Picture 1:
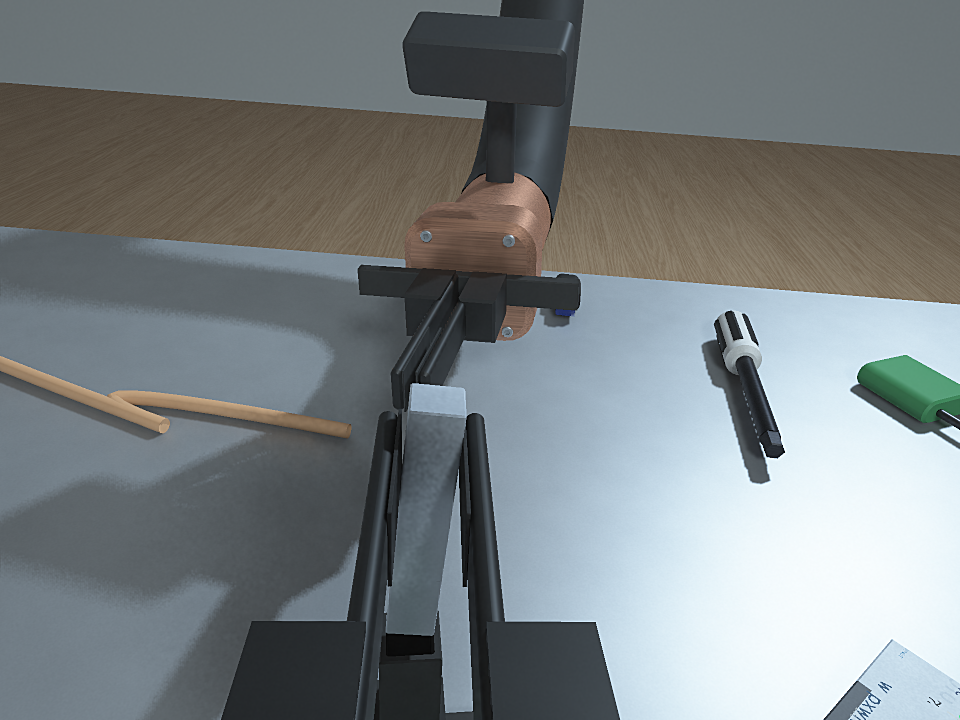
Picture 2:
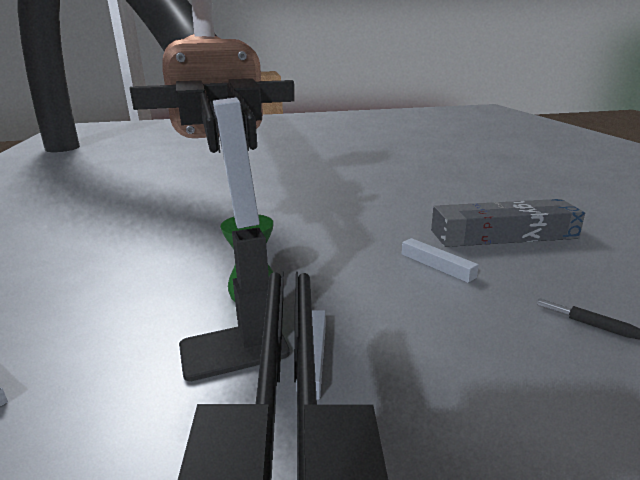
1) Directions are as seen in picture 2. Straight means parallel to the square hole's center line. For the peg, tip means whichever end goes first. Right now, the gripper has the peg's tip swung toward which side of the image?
Right

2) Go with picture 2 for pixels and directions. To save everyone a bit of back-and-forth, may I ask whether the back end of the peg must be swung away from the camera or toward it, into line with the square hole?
Away

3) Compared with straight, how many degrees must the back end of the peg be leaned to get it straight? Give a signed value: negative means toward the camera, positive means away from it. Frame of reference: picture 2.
+2°

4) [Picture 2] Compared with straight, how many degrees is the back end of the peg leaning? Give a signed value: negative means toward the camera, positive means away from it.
-2°

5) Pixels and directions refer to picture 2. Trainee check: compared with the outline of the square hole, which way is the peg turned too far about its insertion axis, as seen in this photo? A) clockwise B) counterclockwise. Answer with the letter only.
A

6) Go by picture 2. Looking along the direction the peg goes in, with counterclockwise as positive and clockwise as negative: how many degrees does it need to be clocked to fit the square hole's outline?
4°
